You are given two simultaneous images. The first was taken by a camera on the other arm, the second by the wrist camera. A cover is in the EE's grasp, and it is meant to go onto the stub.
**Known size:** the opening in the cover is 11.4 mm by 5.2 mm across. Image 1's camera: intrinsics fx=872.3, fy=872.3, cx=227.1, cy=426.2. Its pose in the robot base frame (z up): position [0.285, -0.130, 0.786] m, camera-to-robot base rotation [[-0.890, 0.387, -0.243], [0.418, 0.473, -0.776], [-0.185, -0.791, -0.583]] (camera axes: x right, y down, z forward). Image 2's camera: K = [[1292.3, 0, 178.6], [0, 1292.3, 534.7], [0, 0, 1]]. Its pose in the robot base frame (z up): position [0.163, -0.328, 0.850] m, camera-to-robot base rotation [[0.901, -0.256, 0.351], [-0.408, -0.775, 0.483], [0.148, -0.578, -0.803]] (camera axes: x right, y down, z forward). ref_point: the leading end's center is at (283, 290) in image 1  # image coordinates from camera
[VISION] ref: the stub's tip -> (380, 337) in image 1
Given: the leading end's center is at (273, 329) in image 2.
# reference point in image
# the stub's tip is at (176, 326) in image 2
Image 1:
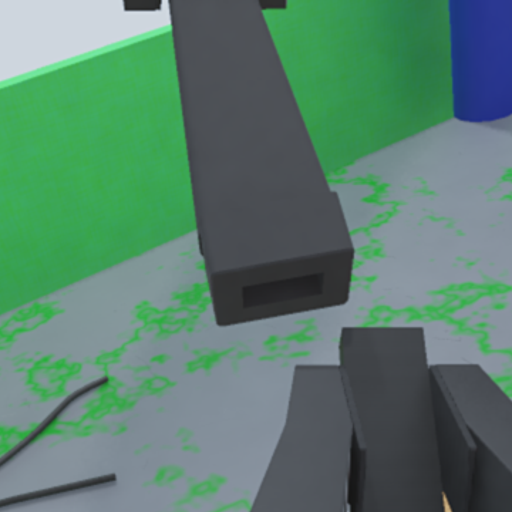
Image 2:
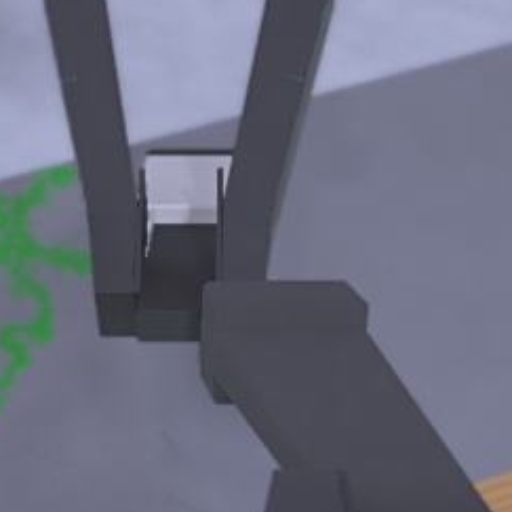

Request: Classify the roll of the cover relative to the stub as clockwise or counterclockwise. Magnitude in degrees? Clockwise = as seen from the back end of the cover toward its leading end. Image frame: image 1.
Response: 2° clockwise

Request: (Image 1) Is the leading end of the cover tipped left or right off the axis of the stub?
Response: right

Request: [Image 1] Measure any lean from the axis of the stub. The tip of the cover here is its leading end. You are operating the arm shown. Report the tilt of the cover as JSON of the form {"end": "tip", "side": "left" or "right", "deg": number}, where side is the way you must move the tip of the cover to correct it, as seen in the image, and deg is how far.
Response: {"end": "tip", "side": "left", "deg": 10}

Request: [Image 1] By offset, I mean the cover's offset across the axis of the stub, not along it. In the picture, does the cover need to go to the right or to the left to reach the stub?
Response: It needs to go to the right.

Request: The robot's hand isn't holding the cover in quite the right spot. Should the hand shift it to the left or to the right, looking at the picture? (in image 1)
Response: It should shift it to the right.

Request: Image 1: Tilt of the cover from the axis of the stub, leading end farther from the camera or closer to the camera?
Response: farther

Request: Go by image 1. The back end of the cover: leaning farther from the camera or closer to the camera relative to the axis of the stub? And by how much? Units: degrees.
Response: 3° closer

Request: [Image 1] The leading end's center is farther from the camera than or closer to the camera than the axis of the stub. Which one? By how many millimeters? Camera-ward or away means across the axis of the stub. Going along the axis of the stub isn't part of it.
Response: 3.5 mm closer

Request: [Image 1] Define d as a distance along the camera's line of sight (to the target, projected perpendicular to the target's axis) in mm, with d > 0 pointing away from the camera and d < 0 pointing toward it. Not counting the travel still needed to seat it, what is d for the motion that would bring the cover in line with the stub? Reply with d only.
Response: 3.5
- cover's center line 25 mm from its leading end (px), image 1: (249, 155)
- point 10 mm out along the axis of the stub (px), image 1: (374, 278)
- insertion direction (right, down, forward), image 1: [-0.01, 0.88, -0.47]
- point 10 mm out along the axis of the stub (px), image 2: (173, 351)
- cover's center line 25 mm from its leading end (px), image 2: (318, 393)
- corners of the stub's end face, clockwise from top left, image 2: (136, 309), (215, 310), (215, 342), (137, 342)
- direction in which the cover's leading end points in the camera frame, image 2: [-0.15, -0.44, 0.89]
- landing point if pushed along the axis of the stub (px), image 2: (271, 313)
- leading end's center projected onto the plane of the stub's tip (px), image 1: (284, 329)

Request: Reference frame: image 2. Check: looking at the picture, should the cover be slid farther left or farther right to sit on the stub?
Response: Farther left
